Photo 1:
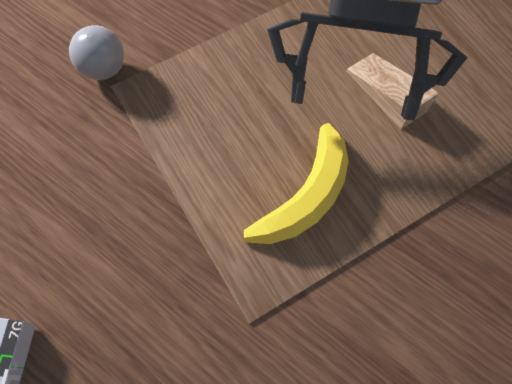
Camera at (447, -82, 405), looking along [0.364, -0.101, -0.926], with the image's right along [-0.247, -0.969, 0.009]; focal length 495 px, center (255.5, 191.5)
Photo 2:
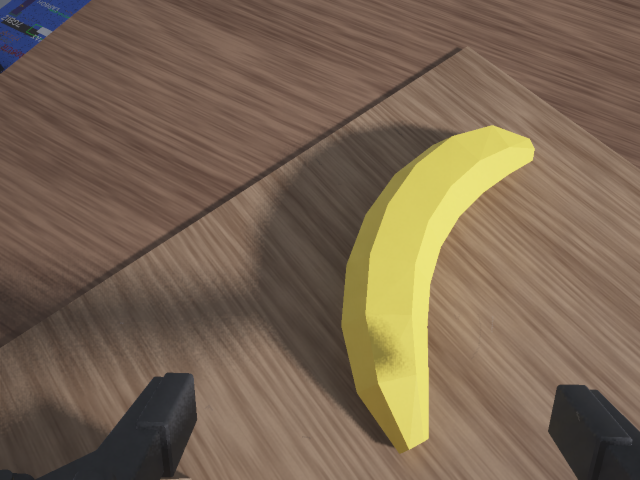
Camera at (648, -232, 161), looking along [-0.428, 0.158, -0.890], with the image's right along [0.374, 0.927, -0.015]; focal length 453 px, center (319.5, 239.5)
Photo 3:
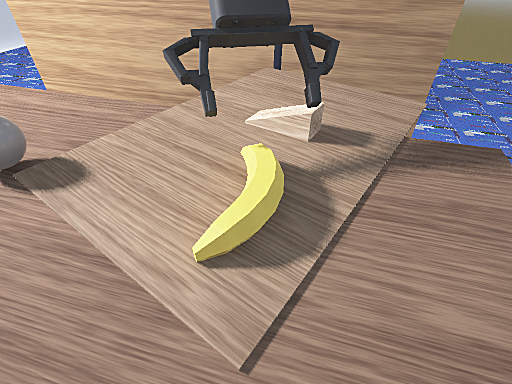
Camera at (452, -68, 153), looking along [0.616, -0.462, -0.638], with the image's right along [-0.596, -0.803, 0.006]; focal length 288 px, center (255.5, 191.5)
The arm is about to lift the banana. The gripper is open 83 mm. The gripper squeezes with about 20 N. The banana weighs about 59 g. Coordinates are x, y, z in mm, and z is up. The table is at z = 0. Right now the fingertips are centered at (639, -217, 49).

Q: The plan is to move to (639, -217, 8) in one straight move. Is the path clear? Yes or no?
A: No

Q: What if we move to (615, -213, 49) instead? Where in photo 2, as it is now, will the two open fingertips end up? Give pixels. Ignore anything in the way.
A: (186, 301) and (507, 309)

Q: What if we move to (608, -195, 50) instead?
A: (243, 253) and (554, 260)

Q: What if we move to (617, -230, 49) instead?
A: (123, 335) and (455, 344)

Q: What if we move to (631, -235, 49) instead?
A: (113, 394) and (464, 405)

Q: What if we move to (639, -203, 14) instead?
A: (268, 395) and (539, 404)

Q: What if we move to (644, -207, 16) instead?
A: (261, 417) and (543, 427)
